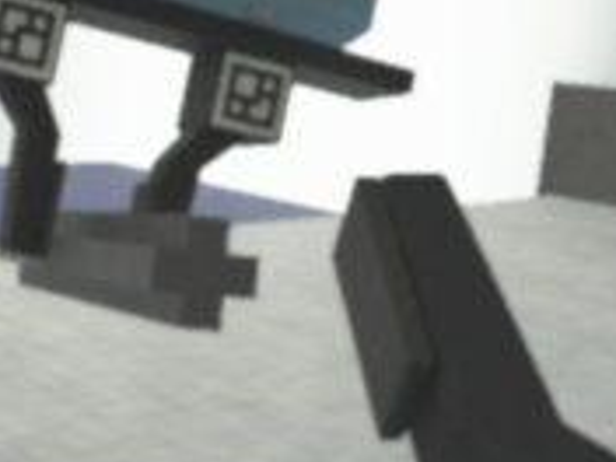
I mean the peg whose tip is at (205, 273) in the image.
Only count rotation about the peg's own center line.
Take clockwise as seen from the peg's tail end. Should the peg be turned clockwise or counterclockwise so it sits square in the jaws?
Counterclockwise
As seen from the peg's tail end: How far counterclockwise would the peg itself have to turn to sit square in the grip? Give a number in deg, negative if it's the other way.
7
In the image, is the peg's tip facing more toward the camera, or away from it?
Toward
